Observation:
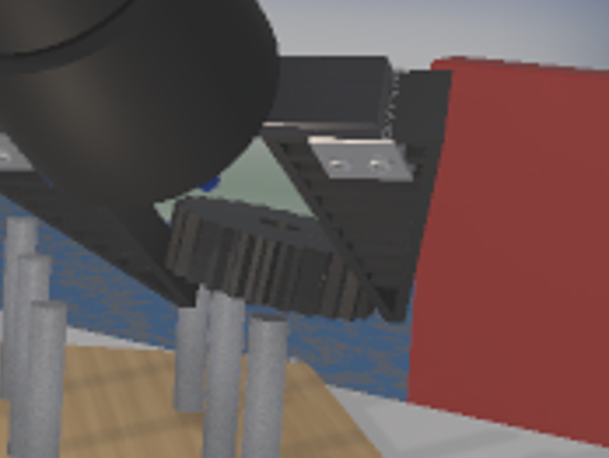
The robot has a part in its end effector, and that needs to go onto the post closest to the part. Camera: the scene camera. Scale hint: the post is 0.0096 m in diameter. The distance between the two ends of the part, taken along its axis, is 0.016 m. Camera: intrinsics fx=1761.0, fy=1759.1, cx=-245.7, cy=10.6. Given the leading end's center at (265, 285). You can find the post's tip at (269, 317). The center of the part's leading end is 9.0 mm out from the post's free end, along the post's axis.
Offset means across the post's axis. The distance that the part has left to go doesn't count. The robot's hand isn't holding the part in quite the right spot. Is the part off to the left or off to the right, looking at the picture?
It's off to the left.
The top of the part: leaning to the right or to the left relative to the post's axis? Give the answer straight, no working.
Right
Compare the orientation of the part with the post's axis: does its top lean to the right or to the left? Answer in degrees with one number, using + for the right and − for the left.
9
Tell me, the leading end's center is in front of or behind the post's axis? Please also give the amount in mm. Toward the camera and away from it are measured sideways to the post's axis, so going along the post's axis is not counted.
Hard to tell from this view: probably between 18 mm in front and 1 mm in front. I'd look again from closer, or from another side.
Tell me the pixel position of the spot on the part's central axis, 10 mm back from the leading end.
(274, 248)
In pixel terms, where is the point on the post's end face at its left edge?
(250, 315)
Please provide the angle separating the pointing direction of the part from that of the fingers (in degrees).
60
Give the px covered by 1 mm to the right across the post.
4.1
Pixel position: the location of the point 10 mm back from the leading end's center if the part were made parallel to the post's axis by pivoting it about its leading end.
(268, 247)
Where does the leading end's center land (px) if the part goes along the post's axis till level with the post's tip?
(263, 320)
